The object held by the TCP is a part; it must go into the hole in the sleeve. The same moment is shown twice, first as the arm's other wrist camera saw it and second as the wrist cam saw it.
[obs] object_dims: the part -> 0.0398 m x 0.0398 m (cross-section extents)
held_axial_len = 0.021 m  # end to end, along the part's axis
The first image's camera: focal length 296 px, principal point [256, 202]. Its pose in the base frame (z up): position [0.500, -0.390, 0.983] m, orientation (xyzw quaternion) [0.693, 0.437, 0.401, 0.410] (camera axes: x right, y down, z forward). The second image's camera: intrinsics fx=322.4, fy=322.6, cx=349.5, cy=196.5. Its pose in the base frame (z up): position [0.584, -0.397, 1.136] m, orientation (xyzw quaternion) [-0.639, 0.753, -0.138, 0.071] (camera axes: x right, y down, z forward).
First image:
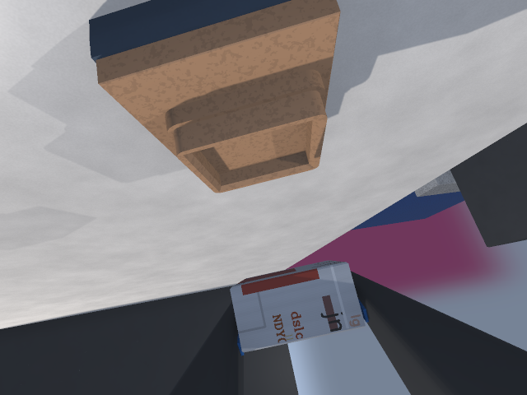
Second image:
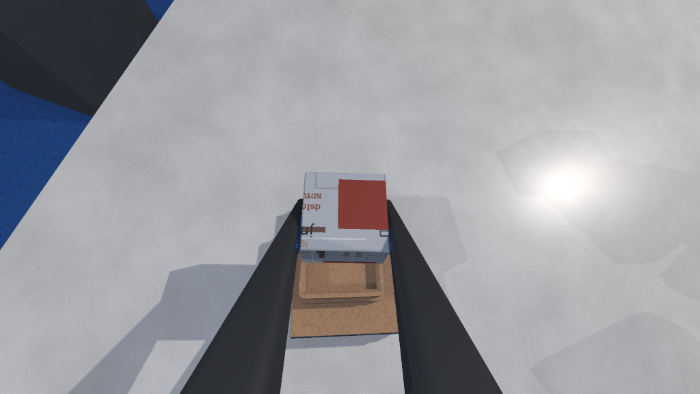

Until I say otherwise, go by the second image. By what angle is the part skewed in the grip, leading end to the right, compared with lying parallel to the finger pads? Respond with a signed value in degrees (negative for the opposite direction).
-3

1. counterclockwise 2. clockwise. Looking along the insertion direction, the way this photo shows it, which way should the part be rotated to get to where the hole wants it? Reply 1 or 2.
1

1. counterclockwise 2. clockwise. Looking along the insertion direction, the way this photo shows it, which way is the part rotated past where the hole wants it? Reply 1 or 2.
2

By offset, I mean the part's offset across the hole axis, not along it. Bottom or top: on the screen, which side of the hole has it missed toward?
top

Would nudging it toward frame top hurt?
Yes

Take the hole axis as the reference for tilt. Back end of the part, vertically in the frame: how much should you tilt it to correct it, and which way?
4°, down
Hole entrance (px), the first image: [259, 162]
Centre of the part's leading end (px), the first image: [287, 271]
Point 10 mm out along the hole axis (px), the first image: [264, 184]
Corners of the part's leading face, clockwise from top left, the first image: [231, 287], [245, 278], [328, 260], [345, 261]
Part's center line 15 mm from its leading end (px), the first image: [296, 310]
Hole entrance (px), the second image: [340, 254]
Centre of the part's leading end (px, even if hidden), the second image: [343, 225]
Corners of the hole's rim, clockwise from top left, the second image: [306, 222], [372, 221], [377, 288], [305, 291]
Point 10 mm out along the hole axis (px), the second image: [341, 250]
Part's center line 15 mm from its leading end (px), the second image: [344, 214]
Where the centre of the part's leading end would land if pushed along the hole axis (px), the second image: [339, 247]
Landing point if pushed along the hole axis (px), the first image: [262, 166]
